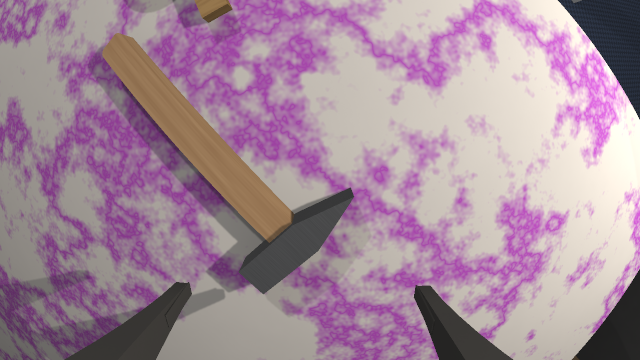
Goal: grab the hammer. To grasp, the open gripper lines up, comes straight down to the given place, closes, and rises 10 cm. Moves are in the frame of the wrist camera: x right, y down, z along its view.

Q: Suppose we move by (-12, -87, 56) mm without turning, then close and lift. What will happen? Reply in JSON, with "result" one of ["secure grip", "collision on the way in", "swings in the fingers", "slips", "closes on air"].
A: {"result": "collision on the way in"}
